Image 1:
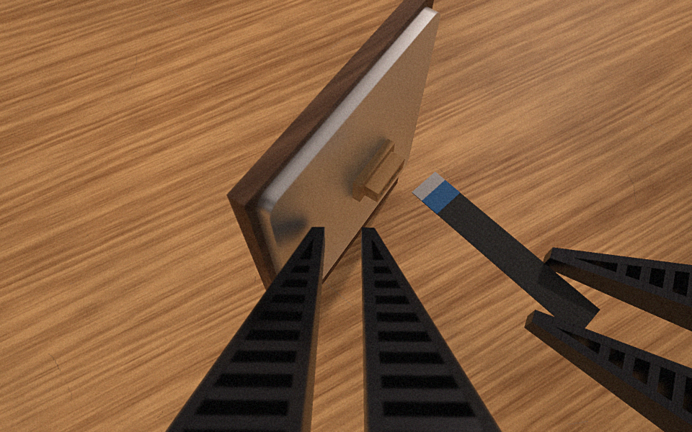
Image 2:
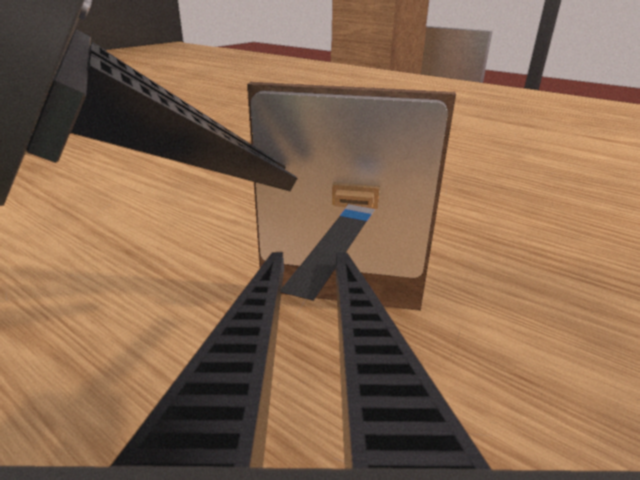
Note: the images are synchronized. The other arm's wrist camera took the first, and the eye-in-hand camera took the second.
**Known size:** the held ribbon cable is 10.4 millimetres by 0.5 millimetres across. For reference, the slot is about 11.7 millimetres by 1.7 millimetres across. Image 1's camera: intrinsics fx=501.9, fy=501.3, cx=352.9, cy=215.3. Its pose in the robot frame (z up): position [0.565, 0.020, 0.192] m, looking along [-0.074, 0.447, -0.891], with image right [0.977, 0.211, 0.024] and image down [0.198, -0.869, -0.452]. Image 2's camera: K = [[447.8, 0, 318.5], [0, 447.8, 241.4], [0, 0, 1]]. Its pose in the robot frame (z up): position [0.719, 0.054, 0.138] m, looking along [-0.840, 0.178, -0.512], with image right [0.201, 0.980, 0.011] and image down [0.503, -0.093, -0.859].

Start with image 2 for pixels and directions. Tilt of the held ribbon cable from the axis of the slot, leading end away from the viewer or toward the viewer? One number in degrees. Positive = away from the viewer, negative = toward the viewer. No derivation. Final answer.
-2

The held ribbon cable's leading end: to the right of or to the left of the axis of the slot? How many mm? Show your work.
Leading end at [361, 207], slot at [353, 202]
Gap along the axis ≈ 9.0 mm
Pushed straight in, it lands at [363, 197]
Its miss has a component of 8.4 px to the right
Scale that way ≈ 2.51 px/mm
Offset = 8.4 / 2.51 = 3.3 mm
Final answer: 3.3 mm right

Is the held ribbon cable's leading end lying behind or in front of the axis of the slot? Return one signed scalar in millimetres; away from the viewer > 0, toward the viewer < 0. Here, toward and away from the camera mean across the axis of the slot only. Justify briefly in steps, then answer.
Image 2: leading end at [361, 207], slot at [353, 202]
Image 1: leading end at [423, 182], slot at [391, 180]
Let g be the gap along the axis, d the offset away from image 2's camera, and s the offset to the right in image 2
s ≈ 3.4 mm
In image 2 it looks 1.2 mm out along the axis: 0.44 g + 0.9 d - 0.02 s = 1.2
In image 1 it looks 8.7 mm out along the axis: 0.98 g + 0.16 d + 0.13 s = 8.7
Solving: g = 8.9 mm, d = -2.9 mm
Final answer: -2.9

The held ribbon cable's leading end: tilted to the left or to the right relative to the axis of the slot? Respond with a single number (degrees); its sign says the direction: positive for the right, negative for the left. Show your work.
Leading end at [361, 207]
50 mm back along its center line: [309, 277]
If it were straight, that would be at [344, 283]
The difference has a component of 35.9 px to the left
At about 3.46 px/mm, that's 35.9 / 3.46 = 10.4 mm
Its back end leans asin(10.4 / 50) = 12° that way, so its leading end points to the right
Final answer: 12

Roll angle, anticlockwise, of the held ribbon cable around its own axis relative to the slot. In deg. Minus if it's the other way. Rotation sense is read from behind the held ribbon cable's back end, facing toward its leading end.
0
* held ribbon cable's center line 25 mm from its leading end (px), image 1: [488, 237]
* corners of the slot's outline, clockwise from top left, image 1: [401, 165], [400, 168], [380, 195], [381, 192]
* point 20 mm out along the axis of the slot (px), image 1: [448, 213]
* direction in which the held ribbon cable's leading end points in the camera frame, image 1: [-0.70, -0.65, 0.31]
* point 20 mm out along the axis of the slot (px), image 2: [347, 225]
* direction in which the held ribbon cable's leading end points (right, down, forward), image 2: [0.38, -0.47, 0.80]
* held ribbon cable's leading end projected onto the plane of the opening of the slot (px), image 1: [398, 167]

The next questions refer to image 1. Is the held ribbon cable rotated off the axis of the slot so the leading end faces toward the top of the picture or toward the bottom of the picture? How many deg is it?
11 degrees up
